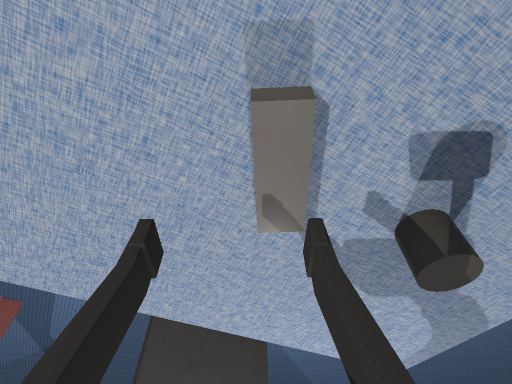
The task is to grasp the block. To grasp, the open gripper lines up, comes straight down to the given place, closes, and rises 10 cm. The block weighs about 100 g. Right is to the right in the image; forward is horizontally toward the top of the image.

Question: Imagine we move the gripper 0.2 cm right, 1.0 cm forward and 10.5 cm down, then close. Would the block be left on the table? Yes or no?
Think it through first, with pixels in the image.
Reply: Open fingertips: (194, 116) and (289, 116)
Their height above the table: 0.4 cm
Way in: a finger hits the block at (299, 142).
Answer: Yes
